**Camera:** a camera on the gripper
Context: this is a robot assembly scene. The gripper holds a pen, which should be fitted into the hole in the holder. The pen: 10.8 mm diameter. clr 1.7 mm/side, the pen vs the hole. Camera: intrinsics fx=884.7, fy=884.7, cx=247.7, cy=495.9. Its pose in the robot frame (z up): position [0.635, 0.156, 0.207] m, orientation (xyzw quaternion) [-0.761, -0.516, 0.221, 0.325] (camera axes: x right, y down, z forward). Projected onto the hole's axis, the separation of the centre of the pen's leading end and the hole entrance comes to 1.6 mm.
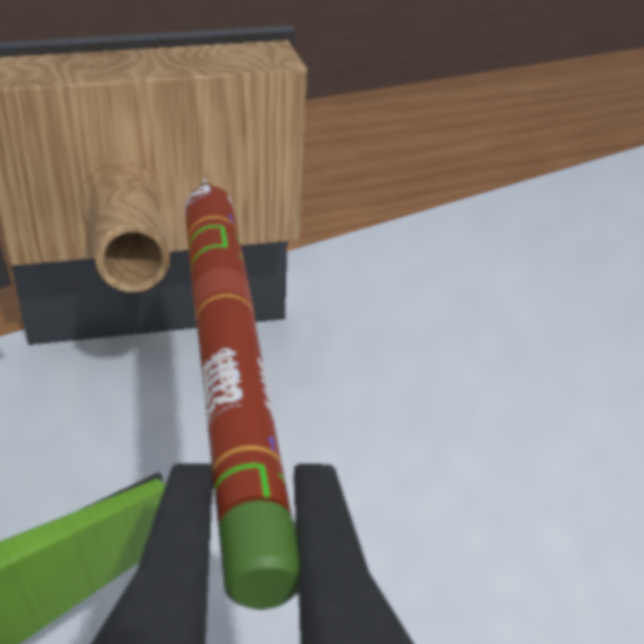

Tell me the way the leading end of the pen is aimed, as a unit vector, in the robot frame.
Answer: [-0.96, 0.28, 0.01]
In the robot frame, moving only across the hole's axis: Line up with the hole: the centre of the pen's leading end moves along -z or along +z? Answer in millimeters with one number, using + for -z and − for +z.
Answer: 19.0
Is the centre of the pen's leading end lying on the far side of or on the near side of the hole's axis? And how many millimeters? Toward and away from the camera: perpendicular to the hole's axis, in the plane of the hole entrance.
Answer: Near side, 15.8 mm
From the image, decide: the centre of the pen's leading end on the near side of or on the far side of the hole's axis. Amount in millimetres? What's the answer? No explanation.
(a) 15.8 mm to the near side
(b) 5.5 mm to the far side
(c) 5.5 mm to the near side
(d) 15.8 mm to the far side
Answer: a
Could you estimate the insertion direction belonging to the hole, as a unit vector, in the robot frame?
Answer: [-0.98, 0.20, 0.00]
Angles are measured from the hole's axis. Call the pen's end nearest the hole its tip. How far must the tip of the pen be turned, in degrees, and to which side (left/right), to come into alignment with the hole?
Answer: 5 degrees, left
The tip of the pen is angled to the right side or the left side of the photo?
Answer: It is angled to the right side.
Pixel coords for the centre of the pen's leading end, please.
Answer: (204, 181)
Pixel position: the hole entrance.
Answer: (133, 259)
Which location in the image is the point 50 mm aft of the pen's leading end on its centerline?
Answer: (221, 297)
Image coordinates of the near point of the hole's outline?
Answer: (125, 233)
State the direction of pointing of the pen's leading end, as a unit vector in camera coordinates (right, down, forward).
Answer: [-0.10, -0.69, 0.71]
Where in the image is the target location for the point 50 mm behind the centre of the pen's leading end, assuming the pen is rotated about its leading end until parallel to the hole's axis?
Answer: (242, 293)
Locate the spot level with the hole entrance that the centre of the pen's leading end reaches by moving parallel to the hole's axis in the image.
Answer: (203, 178)
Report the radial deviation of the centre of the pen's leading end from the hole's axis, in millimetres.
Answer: 26.3 mm
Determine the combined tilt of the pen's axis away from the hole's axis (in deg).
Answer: 5 degrees
